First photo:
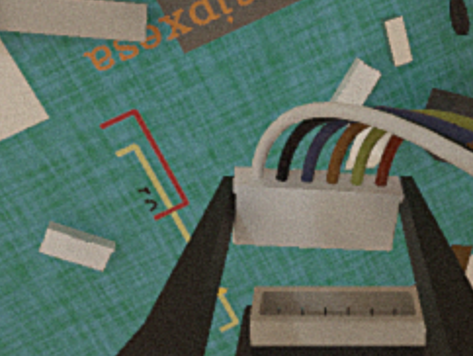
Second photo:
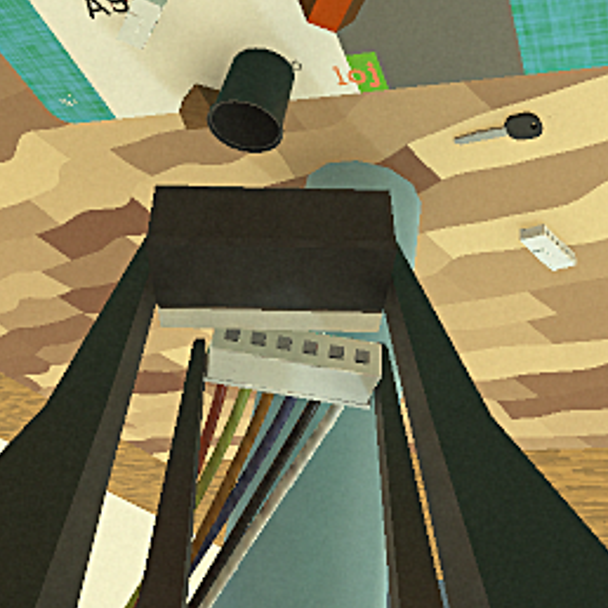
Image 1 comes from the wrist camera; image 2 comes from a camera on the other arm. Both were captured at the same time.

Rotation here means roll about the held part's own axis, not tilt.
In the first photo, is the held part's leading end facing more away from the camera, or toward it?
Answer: away
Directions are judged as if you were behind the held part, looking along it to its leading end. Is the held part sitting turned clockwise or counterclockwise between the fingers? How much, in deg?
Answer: 6° counterclockwise
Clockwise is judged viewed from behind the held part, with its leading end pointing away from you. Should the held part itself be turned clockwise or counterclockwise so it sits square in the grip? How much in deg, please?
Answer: 6° clockwise
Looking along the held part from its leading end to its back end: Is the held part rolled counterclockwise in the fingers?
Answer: no
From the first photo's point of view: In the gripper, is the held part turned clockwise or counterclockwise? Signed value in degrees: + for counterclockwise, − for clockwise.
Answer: 6
